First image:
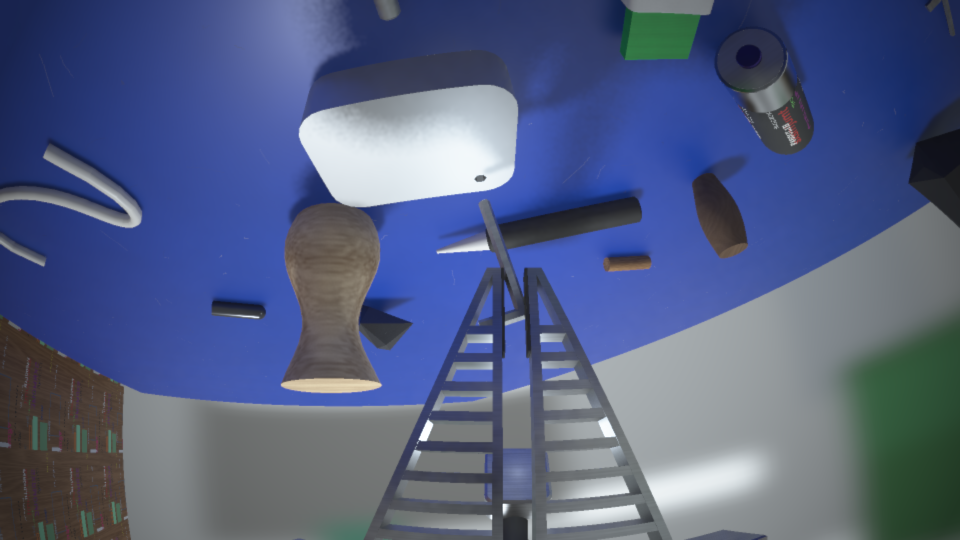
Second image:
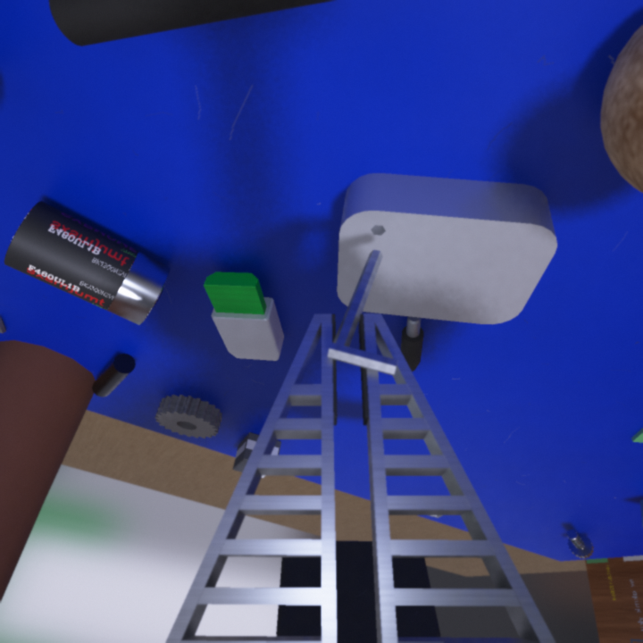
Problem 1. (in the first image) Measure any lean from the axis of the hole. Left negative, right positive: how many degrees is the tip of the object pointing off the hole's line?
-10°
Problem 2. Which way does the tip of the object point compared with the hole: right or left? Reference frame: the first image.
Left
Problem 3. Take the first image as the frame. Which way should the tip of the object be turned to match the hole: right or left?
Right
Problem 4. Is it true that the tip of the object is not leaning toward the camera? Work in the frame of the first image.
No
